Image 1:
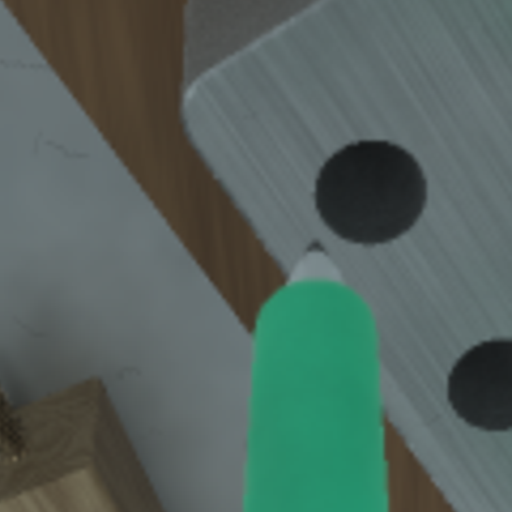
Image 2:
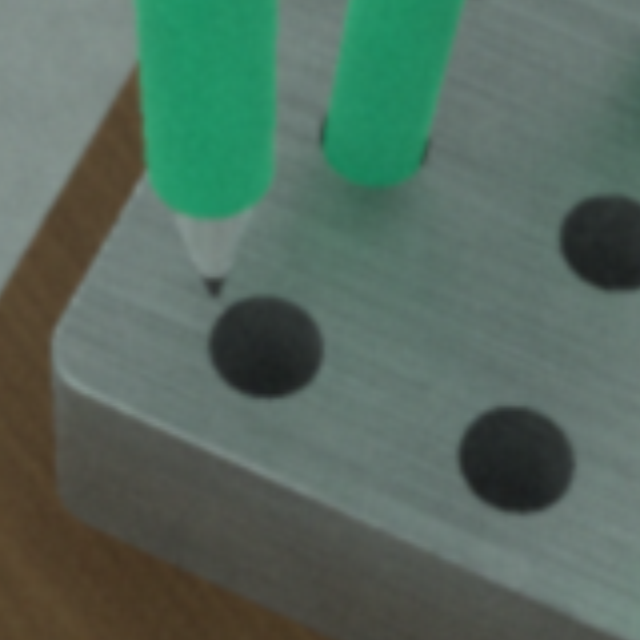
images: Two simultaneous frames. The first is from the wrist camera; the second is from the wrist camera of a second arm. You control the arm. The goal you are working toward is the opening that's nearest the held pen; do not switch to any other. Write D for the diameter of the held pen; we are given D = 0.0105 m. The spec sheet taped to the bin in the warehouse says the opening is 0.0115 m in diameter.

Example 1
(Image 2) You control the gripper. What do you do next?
Swing the held pen's tail end 4 degrees right, pivoting on its leading end. Move the held pen 6 mm right and 3 mm farther from the camera. Then guide it straight in.
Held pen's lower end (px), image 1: (315, 245)
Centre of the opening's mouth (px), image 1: (370, 193)
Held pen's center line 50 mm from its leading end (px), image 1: (315, 502)
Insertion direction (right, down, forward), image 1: [-0.04, -0.57, 0.82]
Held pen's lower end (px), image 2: (214, 292)
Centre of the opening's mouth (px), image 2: (266, 346)
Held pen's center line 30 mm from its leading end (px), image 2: (208, 97)
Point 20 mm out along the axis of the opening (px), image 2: (282, 246)
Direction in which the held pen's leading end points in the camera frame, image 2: [0.02, 0.44, 0.90]
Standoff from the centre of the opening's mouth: 15 mm
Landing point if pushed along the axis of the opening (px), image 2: (206, 364)
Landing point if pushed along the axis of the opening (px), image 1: (310, 181)
